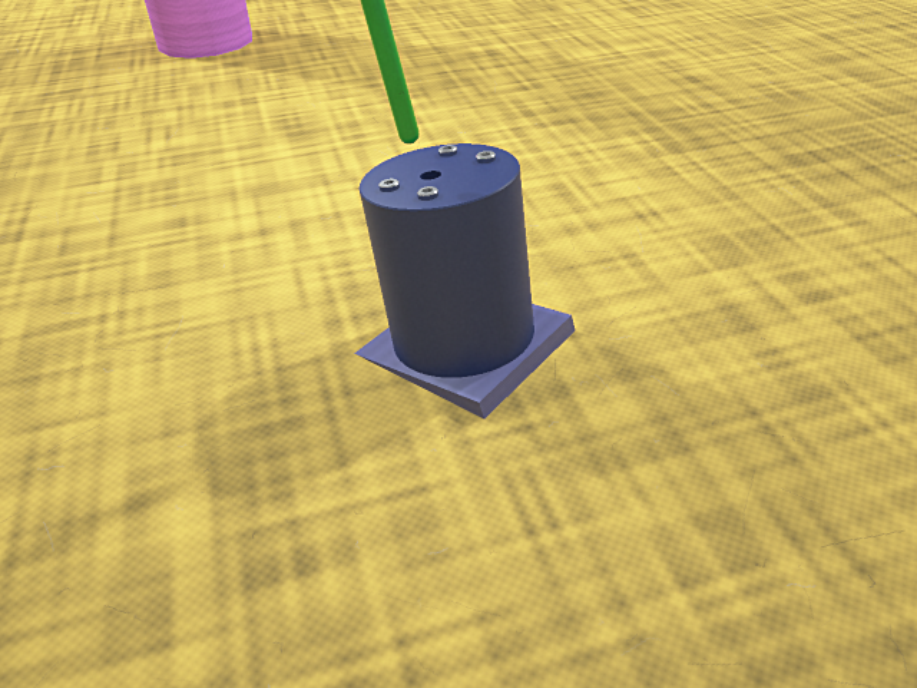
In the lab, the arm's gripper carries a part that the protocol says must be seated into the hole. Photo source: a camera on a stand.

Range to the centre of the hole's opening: 20.8 cm

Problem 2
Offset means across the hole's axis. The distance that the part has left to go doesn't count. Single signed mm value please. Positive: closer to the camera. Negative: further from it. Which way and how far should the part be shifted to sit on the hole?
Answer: -5.6
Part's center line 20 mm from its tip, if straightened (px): (397, 61)

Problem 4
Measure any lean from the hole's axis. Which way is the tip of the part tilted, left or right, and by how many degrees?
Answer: Right, 6 degrees

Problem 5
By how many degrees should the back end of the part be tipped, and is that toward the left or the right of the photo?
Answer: 6°, toward the right.

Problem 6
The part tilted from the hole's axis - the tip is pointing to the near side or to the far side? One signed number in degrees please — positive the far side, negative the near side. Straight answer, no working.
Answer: 1

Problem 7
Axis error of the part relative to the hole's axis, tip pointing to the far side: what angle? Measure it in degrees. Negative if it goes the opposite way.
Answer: 1
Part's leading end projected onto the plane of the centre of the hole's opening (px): (418, 185)
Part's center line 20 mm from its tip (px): (389, 63)
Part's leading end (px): (411, 142)
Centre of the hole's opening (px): (430, 175)
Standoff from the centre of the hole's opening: 11.5 mm
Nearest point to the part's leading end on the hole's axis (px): (423, 133)
